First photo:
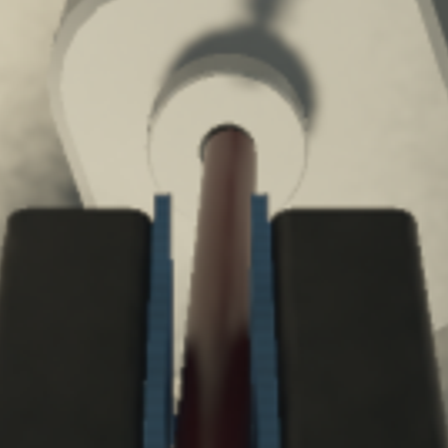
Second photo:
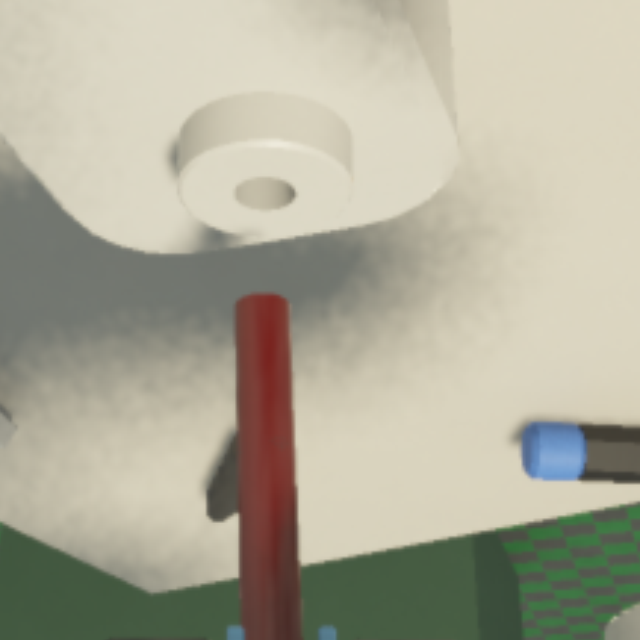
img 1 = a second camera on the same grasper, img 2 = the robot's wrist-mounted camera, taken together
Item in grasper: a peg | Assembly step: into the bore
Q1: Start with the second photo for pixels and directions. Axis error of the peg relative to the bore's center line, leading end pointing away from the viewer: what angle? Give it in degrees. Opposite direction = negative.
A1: 0
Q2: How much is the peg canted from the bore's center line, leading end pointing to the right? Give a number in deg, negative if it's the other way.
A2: -2
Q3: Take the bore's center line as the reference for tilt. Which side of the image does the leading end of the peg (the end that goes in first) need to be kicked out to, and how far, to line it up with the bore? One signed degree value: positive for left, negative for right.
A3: -2°
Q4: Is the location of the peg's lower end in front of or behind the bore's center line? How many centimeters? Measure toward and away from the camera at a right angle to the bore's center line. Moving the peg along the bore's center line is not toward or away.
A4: 0.3 cm behind
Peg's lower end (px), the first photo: (230, 156)
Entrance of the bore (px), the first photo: (227, 151)
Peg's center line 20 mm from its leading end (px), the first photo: (224, 252)
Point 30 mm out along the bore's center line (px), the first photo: (231, 292)
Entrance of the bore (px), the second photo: (264, 194)
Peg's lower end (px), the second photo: (262, 306)
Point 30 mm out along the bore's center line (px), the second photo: (261, 526)
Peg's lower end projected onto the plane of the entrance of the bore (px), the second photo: (263, 212)
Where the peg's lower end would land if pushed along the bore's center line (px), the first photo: (229, 120)
